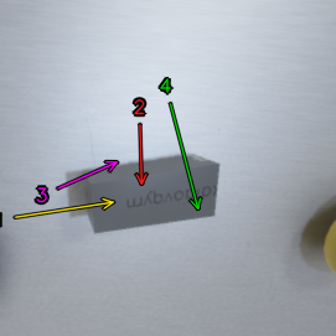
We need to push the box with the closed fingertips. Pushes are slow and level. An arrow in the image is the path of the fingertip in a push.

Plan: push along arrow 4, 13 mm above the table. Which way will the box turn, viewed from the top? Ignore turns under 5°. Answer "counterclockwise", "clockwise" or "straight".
clockwise
